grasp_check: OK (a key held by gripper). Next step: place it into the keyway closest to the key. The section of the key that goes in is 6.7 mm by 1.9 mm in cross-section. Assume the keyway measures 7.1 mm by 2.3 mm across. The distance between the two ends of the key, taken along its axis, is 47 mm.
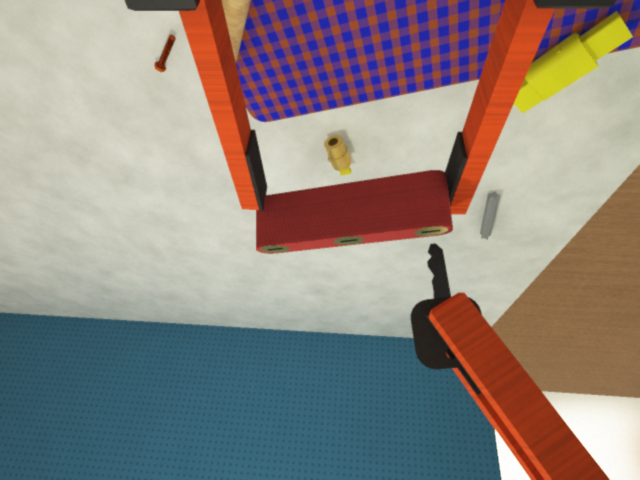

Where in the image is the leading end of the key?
[432, 243]
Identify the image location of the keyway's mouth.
[431, 231]
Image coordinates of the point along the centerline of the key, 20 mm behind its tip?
[441, 294]
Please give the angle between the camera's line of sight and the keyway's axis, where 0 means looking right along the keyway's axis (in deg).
75
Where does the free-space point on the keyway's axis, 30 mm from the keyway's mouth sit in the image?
[440, 309]
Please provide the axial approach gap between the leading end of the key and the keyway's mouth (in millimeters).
3.7
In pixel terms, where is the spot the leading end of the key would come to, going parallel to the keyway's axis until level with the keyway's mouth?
[431, 235]
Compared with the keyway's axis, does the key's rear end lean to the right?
Yes
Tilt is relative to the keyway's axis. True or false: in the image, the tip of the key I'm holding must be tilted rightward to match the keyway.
True
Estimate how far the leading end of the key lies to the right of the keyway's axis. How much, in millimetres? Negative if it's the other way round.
0.1
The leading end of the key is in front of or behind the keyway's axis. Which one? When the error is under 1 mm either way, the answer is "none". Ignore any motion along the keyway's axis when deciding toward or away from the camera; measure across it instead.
Behind
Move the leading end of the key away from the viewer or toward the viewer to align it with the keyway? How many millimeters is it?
5.7 mm toward
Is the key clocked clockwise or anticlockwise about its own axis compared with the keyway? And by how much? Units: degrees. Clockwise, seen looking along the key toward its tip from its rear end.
2° clockwise
